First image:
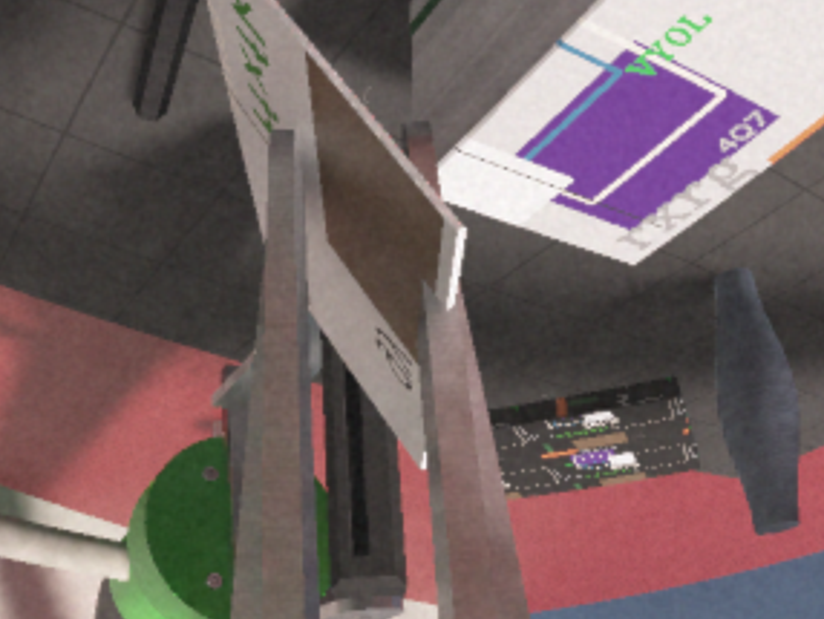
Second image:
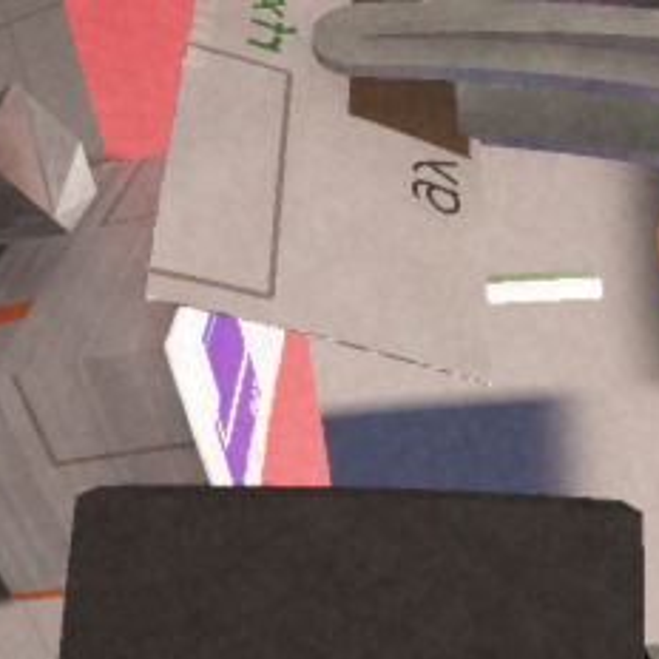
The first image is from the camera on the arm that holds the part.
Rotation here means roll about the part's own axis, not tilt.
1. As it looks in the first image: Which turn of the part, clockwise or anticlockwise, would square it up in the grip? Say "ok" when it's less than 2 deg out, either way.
clockwise
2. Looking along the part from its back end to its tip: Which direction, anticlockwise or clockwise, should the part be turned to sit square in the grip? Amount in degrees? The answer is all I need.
clockwise, 30 deg
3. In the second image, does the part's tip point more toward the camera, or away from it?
toward
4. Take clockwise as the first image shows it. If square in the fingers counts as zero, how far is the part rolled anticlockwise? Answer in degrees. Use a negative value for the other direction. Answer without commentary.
+30
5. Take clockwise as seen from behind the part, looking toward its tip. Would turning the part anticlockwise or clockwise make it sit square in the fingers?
clockwise
